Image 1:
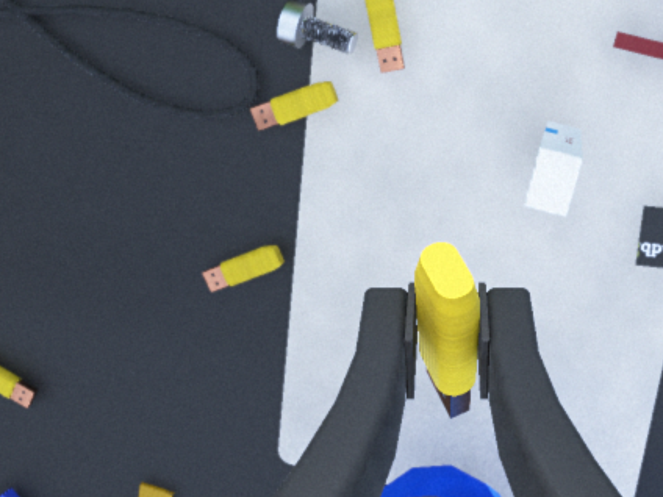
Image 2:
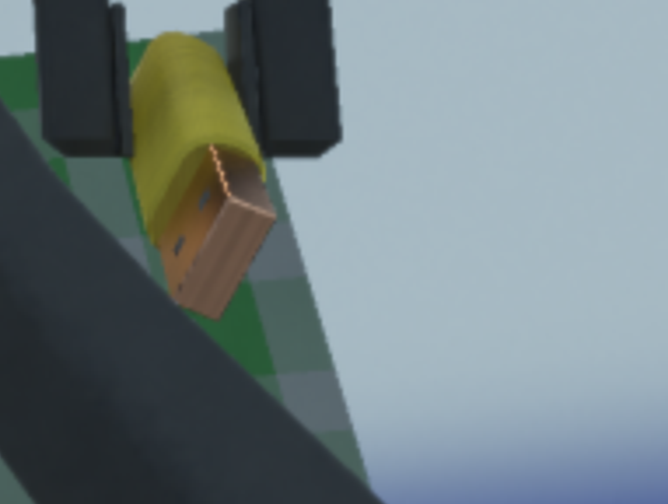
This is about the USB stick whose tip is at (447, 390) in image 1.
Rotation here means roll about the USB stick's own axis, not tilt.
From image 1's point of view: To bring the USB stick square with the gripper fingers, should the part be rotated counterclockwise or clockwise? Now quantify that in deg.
26 degrees clockwise
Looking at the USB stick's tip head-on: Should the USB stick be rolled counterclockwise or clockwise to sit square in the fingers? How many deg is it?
26 degrees counterclockwise
